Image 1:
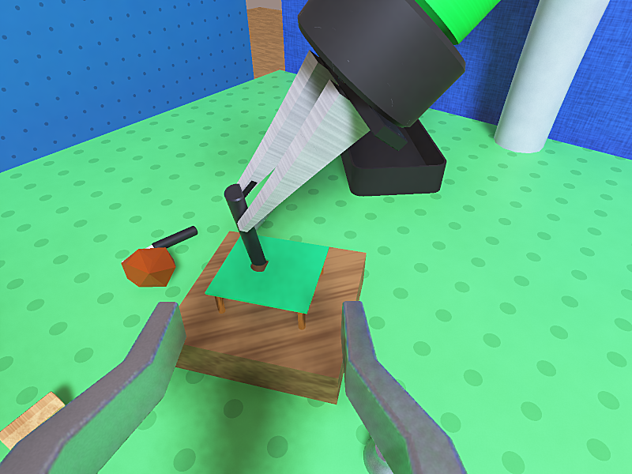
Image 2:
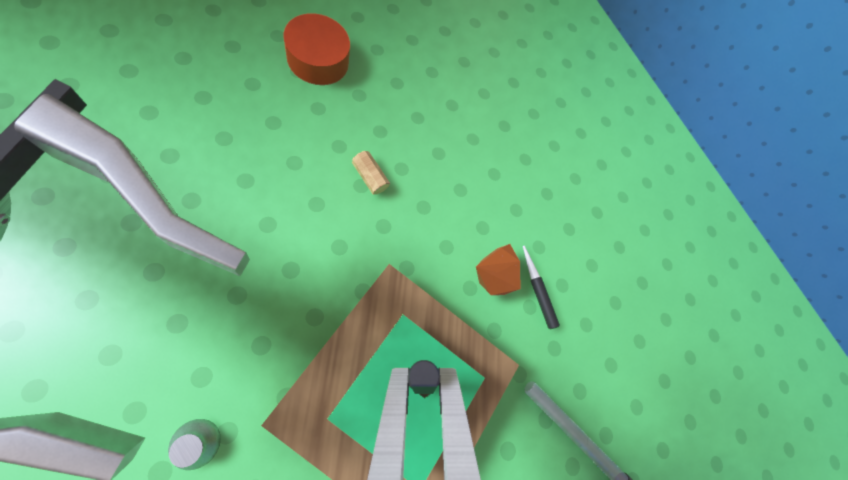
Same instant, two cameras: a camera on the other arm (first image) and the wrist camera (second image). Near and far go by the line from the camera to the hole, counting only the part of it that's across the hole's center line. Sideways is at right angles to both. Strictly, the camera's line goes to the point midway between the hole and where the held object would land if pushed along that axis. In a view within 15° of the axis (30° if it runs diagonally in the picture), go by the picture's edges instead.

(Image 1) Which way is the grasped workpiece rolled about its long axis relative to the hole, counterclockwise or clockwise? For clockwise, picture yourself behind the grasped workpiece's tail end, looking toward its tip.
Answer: counterclockwise
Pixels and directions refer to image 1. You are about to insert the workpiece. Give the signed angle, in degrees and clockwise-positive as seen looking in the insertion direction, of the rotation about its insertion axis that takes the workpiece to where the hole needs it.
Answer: +34.7°
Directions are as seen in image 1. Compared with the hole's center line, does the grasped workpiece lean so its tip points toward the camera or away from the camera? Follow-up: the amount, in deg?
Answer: away, 15.6°
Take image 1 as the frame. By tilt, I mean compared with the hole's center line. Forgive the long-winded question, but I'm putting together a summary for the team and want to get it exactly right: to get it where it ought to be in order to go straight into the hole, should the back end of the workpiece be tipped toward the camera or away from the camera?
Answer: Away
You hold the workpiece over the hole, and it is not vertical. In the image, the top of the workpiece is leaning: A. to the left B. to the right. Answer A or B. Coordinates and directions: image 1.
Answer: A
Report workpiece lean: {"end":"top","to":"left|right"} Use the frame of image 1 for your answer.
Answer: {"end":"top","to":"left"}
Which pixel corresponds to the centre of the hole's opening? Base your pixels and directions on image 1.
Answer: [260, 264]
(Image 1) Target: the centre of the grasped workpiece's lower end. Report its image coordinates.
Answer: [259, 258]
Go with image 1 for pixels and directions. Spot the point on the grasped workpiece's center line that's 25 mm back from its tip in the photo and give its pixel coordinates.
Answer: [252, 239]
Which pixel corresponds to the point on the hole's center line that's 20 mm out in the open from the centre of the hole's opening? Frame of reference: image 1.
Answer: [257, 243]
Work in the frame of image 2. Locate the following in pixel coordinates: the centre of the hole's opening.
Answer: [421, 386]
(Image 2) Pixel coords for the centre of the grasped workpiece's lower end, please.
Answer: [423, 387]
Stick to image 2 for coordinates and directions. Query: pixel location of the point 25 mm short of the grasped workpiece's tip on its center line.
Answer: [423, 384]
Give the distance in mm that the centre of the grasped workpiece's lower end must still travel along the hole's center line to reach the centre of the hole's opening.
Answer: 6 mm
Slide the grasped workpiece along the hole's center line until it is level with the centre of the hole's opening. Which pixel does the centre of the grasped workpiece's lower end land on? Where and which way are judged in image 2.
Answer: [421, 386]
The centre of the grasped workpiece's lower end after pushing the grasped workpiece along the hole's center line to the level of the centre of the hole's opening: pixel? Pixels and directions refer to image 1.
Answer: [260, 264]
